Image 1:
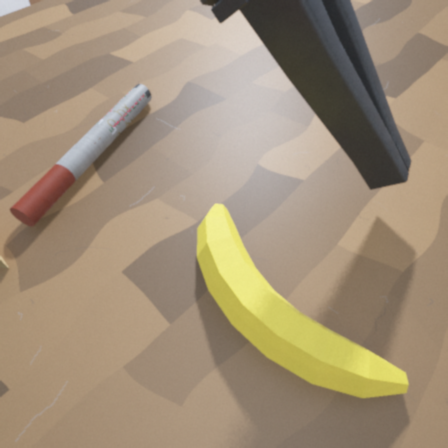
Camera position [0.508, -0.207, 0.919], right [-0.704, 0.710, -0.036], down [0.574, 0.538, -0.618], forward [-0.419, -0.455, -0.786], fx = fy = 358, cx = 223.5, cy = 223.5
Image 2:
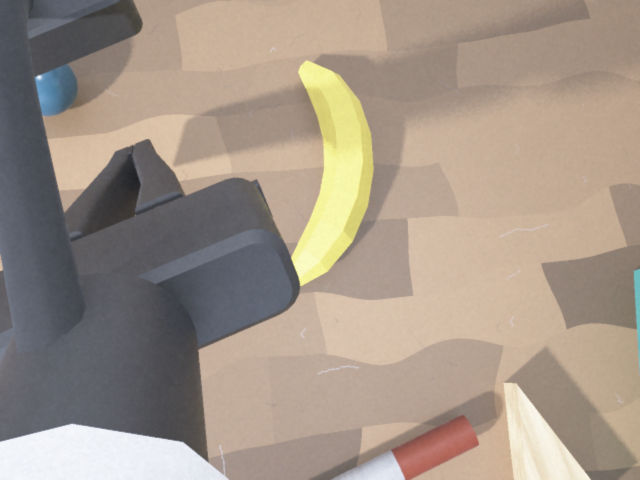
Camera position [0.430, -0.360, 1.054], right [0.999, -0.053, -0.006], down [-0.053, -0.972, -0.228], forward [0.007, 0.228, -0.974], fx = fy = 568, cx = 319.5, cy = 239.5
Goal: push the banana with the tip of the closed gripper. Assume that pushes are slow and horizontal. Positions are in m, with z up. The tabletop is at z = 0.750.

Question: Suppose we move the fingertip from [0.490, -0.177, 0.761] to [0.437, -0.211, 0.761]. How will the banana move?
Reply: It slides, and turns counterclockwise by about 20° (seen from above).

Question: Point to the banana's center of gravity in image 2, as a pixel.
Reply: [336, 168]
